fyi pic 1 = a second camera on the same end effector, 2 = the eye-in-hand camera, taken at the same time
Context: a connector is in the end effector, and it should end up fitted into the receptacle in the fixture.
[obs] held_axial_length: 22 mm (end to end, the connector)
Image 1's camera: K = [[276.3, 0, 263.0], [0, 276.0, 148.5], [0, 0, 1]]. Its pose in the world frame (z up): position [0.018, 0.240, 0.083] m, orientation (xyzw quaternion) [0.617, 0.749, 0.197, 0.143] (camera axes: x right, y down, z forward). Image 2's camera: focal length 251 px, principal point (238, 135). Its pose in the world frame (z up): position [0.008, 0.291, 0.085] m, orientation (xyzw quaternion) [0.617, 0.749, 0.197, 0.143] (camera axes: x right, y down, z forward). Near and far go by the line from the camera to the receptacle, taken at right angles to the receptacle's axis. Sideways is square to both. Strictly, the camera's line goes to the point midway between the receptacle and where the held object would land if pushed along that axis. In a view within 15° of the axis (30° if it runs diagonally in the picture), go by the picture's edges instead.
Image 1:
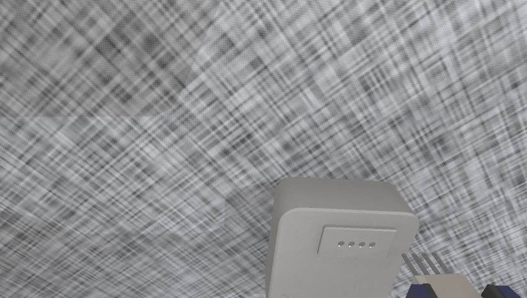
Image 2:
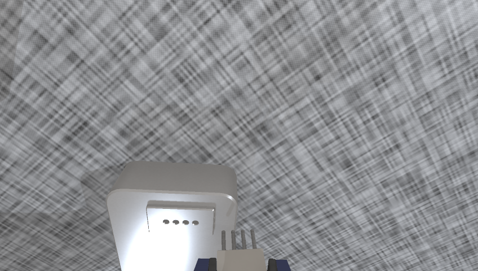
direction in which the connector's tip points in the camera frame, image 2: [-0.07, -0.47, 0.88]
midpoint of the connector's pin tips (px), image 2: (237, 231)
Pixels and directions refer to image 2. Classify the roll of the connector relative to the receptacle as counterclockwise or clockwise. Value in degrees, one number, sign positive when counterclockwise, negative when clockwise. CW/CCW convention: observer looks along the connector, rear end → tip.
+3
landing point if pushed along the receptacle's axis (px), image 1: (416, 250)
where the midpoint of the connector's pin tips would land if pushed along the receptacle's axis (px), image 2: (237, 227)
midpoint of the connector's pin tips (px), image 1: (418, 254)
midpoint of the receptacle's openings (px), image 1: (357, 244)
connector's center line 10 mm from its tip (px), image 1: (437, 281)
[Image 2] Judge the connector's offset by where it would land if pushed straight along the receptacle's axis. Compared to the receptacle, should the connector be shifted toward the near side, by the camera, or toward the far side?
Toward the near side, 1 mm.
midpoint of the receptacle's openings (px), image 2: (180, 222)
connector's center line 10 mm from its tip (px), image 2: (239, 255)
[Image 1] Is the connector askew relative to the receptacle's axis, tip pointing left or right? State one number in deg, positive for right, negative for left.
-2
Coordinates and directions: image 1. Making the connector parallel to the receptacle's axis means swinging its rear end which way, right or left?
left
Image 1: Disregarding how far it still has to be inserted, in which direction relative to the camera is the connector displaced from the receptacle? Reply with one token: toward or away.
away
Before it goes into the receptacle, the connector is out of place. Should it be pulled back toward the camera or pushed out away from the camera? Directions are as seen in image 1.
Pulled back
